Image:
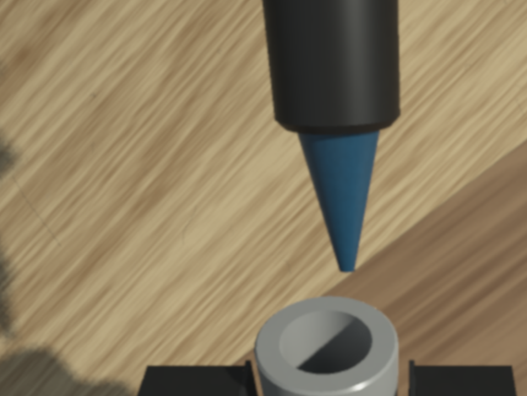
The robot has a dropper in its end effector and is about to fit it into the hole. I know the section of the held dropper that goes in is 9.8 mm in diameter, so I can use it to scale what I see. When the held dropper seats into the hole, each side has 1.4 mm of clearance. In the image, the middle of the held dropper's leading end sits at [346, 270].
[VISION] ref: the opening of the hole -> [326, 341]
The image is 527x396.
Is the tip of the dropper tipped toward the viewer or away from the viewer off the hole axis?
toward

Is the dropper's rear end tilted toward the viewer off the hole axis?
no

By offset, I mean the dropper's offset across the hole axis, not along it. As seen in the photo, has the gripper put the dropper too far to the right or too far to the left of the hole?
It has put it too far to the right.

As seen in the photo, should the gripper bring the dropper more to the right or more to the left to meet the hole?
It should bring it more to the left.

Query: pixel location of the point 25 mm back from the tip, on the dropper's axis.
[333, 44]

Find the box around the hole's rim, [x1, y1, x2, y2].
[279, 310, 372, 374]

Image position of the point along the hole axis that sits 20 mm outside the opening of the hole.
[312, 211]

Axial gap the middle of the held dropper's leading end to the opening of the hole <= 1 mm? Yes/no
no

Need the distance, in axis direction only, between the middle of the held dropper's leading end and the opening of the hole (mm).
10.1 mm

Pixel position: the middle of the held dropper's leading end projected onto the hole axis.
[319, 281]

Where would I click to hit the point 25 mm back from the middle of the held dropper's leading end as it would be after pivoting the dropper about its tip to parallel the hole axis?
[333, 63]

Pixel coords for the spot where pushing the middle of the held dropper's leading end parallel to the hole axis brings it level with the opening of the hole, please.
[350, 330]

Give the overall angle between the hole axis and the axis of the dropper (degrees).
19°
